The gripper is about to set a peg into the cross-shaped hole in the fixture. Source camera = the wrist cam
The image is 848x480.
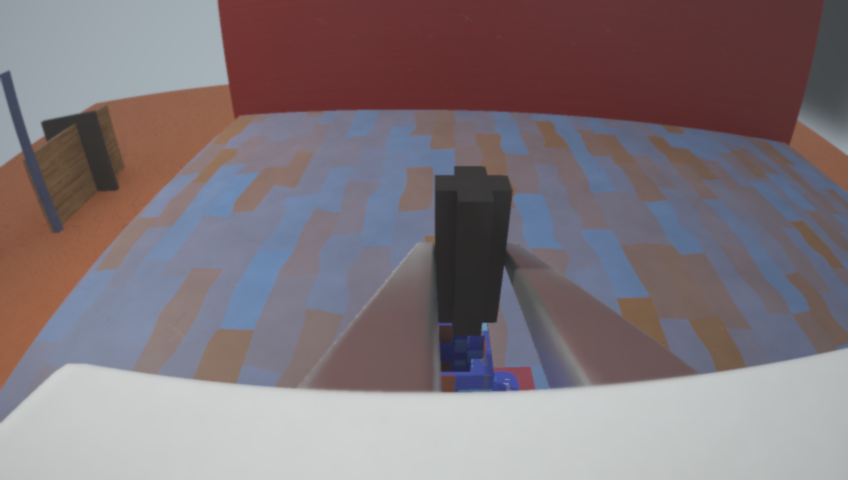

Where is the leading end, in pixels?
(464, 313)
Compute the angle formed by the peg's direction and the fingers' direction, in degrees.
73
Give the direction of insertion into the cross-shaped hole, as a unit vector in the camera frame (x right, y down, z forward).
[0.00, 0.81, 0.58]
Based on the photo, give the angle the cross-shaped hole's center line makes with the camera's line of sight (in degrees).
42
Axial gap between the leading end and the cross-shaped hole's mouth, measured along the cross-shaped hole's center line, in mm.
18 mm
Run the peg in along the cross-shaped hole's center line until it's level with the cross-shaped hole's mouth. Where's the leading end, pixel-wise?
(462, 344)
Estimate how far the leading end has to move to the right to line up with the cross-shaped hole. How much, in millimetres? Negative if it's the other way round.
-3
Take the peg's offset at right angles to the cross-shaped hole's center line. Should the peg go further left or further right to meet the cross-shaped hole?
left
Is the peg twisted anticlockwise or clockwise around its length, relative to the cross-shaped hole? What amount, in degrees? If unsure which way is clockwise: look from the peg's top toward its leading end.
0 degrees
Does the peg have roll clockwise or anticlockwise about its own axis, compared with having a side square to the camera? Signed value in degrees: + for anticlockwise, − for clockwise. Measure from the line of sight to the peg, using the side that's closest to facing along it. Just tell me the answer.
+6
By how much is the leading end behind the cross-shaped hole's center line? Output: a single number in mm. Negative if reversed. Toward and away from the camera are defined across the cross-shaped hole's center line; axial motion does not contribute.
+2
